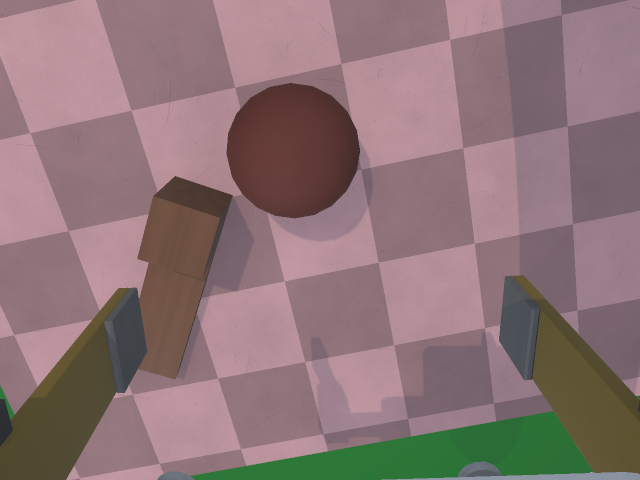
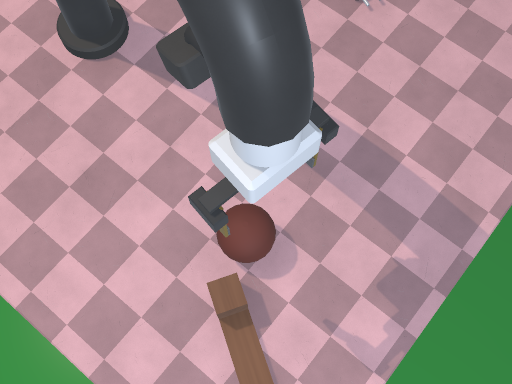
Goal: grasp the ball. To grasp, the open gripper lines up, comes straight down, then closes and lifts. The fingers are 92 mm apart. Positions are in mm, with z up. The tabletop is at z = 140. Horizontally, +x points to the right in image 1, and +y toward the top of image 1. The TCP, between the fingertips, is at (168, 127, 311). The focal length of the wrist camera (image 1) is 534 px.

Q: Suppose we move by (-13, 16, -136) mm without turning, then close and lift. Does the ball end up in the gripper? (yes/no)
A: yes

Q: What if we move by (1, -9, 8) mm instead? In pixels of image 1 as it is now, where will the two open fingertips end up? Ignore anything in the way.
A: (139, 367) and (509, 355)

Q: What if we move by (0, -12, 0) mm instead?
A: (148, 360) and (495, 349)
